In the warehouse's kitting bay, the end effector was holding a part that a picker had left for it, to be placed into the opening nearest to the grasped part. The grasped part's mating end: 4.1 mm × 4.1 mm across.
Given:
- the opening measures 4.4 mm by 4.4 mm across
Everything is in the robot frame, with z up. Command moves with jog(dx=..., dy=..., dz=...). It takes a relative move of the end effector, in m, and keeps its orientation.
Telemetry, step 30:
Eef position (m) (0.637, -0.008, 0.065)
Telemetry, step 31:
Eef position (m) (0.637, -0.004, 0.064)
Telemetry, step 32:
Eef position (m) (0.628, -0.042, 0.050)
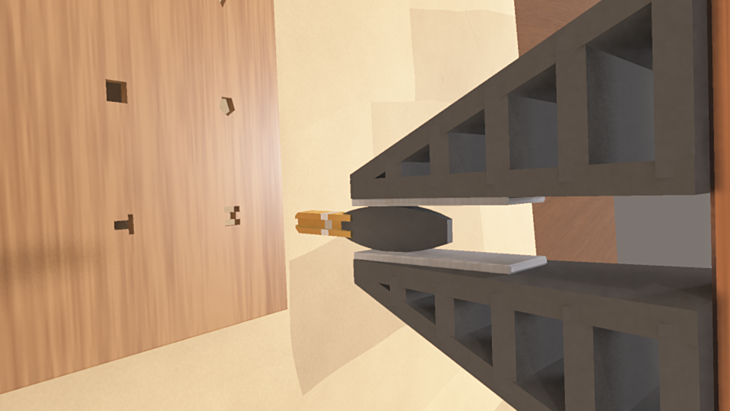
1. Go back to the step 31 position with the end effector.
jog(dx=0.009, dy=0.038, dz=0.014)

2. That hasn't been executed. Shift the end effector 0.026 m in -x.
jog(dx=-0.026, dy=0.000, dz=0.000)

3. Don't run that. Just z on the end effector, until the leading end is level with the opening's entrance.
jog(dx=0.000, dy=0.000, dz=-0.021)
